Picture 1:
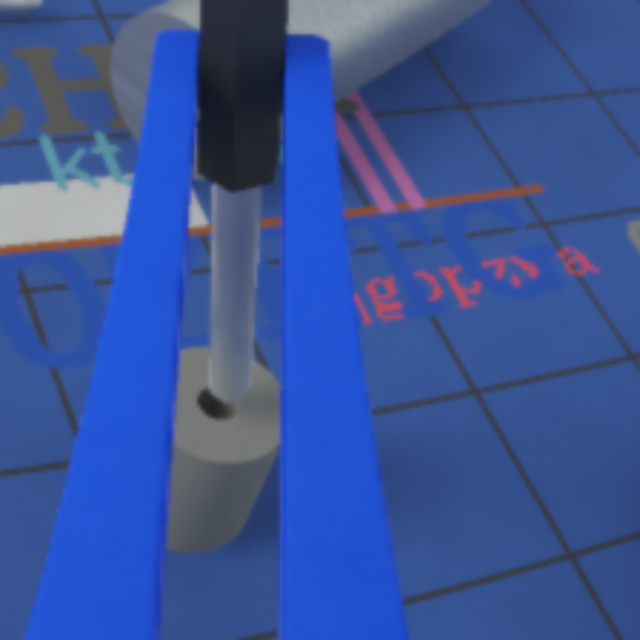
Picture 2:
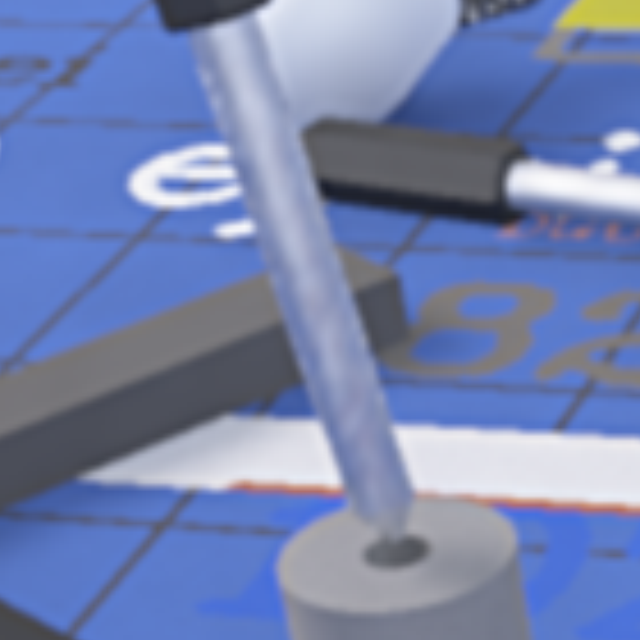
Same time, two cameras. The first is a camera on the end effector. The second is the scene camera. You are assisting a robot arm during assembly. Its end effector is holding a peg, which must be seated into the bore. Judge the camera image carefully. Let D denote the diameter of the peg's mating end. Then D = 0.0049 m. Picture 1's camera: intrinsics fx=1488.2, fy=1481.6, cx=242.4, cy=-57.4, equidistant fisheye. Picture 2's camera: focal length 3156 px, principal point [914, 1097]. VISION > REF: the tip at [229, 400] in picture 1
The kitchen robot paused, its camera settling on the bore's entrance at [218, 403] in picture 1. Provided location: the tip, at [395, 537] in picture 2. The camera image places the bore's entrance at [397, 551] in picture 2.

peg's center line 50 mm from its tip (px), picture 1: [242, 74]
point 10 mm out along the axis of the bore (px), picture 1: [238, 351]
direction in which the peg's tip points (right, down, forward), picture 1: [-0.03, 0.83, 0.56]
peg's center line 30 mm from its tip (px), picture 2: [258, 132]
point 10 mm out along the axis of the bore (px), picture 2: [374, 427]
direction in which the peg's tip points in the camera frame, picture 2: [0.23, 0.83, 0.50]
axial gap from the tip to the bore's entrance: 1.7 mm
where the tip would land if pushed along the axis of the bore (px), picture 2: [399, 559]
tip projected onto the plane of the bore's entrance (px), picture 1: [225, 409]
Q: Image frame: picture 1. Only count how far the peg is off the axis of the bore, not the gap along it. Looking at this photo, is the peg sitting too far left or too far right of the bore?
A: It's sitting too far right.
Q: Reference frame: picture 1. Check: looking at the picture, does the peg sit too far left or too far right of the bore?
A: Too far right
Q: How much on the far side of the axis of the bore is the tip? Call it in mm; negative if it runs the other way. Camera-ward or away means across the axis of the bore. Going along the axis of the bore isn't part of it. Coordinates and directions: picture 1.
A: -0.5
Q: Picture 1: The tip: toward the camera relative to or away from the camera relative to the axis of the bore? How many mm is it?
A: toward, 0.5 mm
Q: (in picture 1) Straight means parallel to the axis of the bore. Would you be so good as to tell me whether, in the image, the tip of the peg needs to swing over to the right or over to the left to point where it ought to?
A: It needs to swing 12° over to the left.
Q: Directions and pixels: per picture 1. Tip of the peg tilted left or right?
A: Right
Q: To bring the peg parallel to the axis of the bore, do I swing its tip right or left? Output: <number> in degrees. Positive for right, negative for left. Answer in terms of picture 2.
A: -8
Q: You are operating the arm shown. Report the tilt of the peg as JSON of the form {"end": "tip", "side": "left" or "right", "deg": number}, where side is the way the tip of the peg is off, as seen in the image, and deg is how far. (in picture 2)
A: {"end": "tip", "side": "right", "deg": 8}
